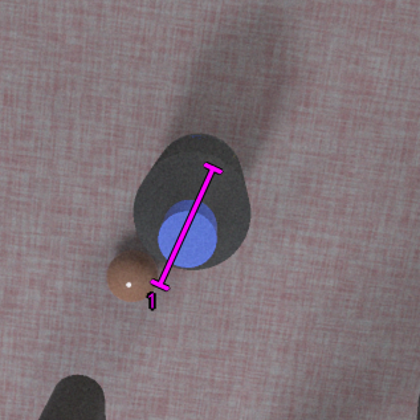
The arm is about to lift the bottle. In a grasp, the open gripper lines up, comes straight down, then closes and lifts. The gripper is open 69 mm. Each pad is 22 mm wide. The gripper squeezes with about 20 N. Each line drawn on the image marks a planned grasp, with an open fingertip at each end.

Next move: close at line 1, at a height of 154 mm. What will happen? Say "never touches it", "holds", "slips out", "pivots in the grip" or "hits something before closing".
holds
